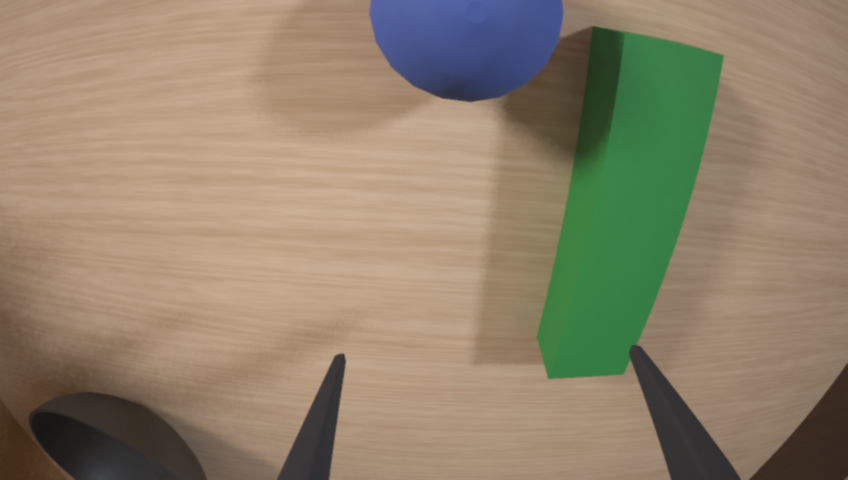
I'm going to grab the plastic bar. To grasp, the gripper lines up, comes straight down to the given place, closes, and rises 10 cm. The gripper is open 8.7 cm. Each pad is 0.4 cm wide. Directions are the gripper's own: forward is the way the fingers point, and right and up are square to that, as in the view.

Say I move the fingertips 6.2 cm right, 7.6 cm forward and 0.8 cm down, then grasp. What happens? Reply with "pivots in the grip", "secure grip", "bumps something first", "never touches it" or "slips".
secure grip
